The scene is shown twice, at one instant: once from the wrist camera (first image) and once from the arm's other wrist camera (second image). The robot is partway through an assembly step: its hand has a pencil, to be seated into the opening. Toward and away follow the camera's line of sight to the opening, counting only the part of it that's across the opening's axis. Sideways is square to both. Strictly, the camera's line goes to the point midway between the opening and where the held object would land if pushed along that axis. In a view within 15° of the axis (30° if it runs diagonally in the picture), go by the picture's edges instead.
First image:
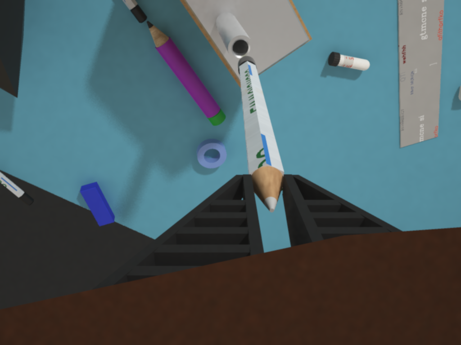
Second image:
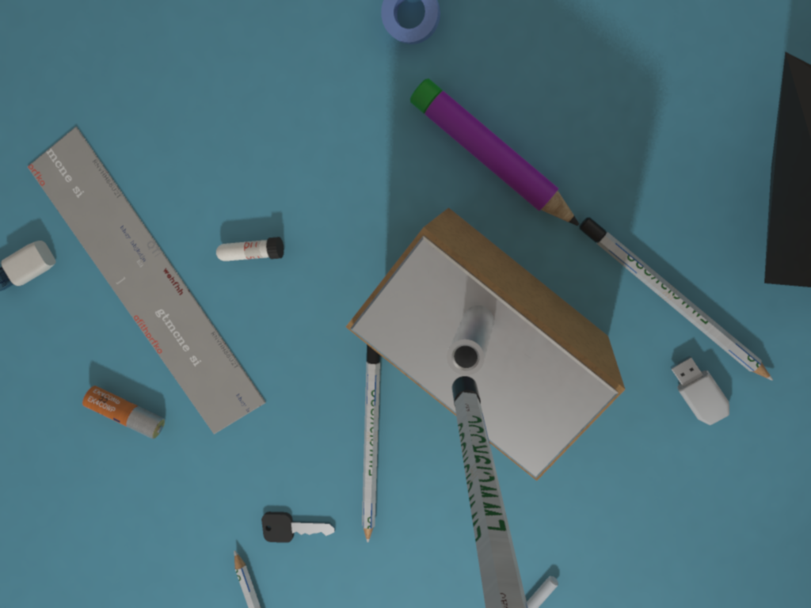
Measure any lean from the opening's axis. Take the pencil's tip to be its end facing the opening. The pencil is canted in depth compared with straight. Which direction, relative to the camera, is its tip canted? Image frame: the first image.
Away from the camera

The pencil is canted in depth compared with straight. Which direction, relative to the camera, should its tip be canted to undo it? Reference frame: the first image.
Toward the camera

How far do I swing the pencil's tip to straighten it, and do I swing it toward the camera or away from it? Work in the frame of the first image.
11°, toward the camera

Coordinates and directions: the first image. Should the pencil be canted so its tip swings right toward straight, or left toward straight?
Left

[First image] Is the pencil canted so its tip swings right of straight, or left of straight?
Right

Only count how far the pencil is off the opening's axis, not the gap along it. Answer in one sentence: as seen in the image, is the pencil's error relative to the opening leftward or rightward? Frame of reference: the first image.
Its error is leftward.

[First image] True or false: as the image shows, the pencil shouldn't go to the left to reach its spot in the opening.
True

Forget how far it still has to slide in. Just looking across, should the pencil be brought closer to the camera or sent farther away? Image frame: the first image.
farther away
